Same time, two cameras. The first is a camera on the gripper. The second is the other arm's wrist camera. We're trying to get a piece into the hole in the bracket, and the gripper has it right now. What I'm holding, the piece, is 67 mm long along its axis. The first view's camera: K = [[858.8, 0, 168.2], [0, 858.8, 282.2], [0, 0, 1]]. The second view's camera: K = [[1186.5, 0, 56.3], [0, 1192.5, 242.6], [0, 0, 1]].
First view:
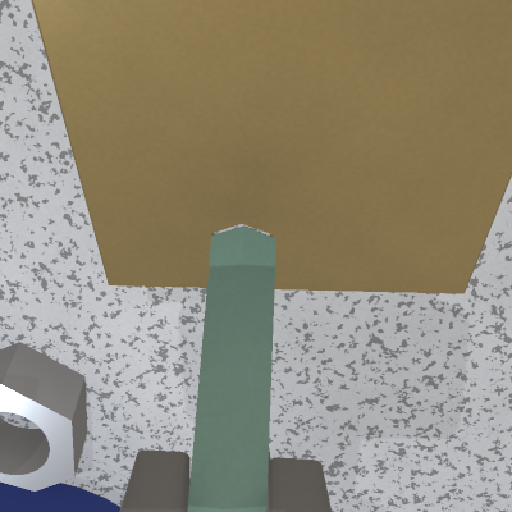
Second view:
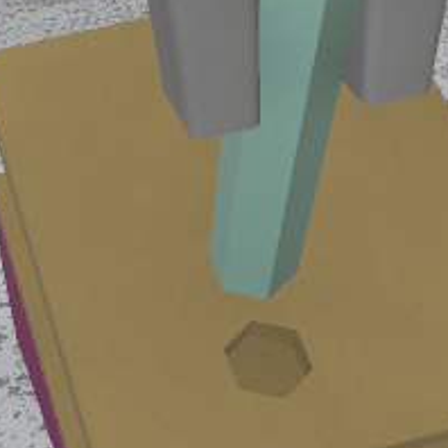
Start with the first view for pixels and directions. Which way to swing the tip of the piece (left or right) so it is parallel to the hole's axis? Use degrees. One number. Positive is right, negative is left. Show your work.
Tip at [243, 244]
30 mm back along its center line: [232, 427]
If it were straight, that would be at [236, 429]
The difference has a component of 4.1 px left
At about 7.51 px/mm, that's 4.1 / 7.51 = 0.5 mm
Its rear end leans asin(0.5 / 30) = 1° that way, so its tip points right
Answer: -1

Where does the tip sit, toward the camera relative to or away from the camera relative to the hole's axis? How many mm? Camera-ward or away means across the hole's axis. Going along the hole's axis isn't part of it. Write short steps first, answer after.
The first view: tip at [243, 244], hole at [241, 243]
The second view: tip at [252, 265], hole at [268, 359]
Let g be the gap along the axis, d the offset away from the first view's camera, and s the offset to the right in the first view
s ≈ 0.3 mm
In the first view it looks 0.1 mm out along the axis: 0.83 g + 0.56 d = 0.1
In the second view it looks 10.6 mm out along the axis: 0.46 g - 0.75 d + 0.47 s = 10.6
Solving: g = 6.7 mm, d = -9.8 mm
Answer: toward, 9.8 mm

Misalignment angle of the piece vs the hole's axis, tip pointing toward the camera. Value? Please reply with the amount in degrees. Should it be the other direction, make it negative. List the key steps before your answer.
Tip at [243, 244]
30 mm back along its center line: [232, 427]
If it were straight, that would be at [236, 429]
The difference has a component of 2.3 px toward the camera
At about 2.86 px/mm, that's 2.3 / 2.86 = 0.8 mm
Its rear end leans asin(0.8 / 30) = 2° that way, so its tip points away from the camera
Answer: -2
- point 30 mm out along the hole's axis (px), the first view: [235, 411]
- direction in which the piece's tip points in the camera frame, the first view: [0.10, -0.83, 0.54]
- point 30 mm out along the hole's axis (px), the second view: [304, 230]
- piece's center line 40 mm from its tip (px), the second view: [289, 46]
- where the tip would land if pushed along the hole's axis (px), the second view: [246, 292]
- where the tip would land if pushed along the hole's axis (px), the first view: [245, 208]

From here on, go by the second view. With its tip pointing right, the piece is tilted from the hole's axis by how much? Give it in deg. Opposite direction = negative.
2

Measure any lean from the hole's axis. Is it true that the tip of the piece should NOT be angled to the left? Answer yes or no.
no
